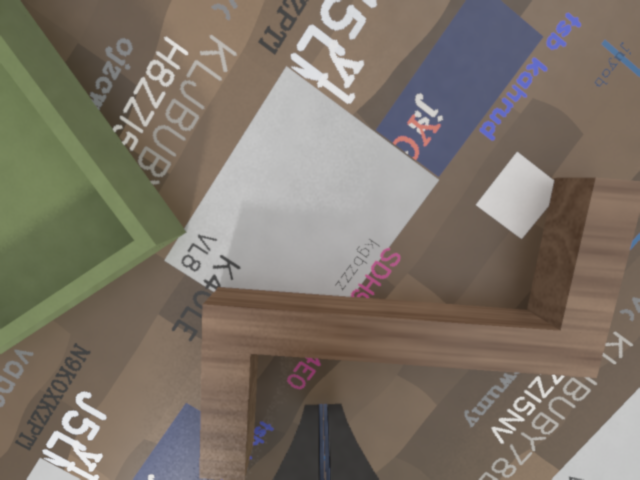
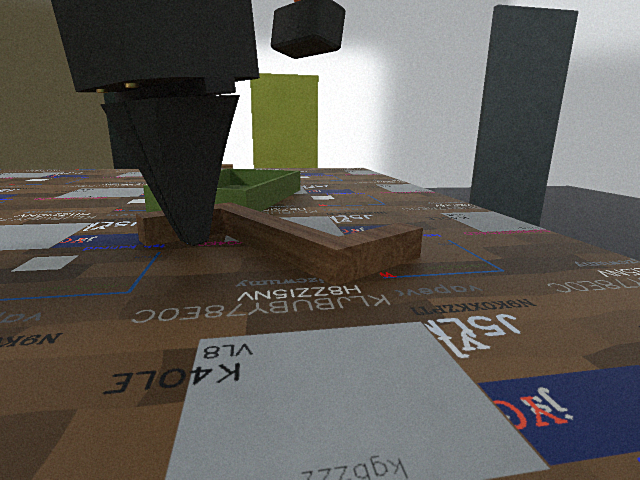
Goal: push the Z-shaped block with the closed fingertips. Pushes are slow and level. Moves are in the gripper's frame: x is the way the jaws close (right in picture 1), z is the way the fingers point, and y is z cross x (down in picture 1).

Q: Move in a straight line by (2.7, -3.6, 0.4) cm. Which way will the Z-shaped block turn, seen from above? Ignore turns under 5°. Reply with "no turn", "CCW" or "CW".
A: no turn

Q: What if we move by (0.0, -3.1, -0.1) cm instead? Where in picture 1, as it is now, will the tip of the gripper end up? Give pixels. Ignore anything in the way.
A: (321, 336)
